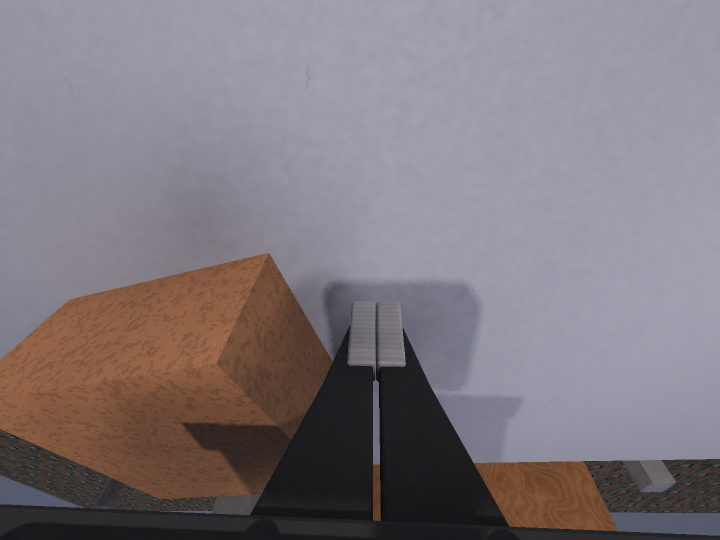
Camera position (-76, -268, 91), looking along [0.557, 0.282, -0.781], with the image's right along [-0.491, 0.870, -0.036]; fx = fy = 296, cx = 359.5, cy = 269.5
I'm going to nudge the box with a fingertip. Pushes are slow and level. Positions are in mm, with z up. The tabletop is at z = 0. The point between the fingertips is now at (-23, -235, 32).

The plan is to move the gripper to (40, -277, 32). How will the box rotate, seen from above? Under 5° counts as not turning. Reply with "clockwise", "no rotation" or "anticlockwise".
anticlockwise

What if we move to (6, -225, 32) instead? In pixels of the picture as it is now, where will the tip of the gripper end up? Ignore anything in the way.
(358, 370)

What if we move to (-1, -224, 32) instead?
(370, 360)
